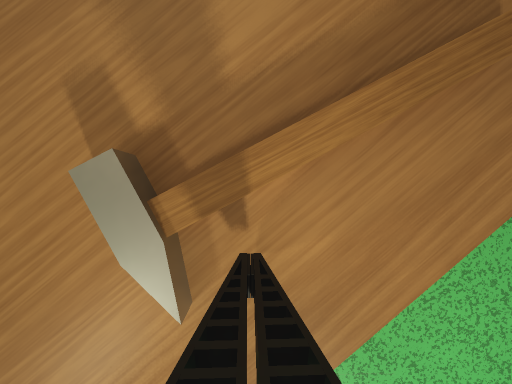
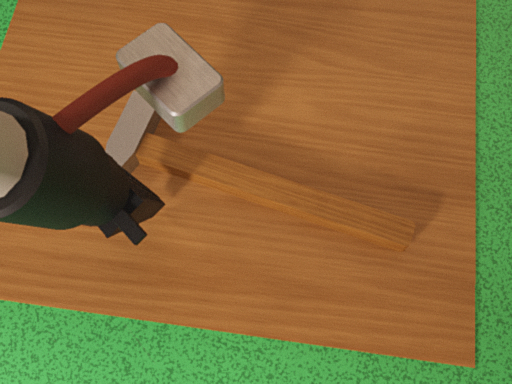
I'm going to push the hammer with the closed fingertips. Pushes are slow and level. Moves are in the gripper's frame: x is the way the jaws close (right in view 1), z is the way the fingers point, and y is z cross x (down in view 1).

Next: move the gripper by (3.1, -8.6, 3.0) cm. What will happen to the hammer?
It slides, and turns counterclockwise by about 20° (seen from above).

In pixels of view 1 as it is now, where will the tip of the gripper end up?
(300, 113)

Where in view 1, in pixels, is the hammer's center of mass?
(168, 208)

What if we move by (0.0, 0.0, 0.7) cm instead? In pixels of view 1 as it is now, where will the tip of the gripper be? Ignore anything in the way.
(250, 256)

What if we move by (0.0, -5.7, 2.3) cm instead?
(249, 163)

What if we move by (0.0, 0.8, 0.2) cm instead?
(250, 272)
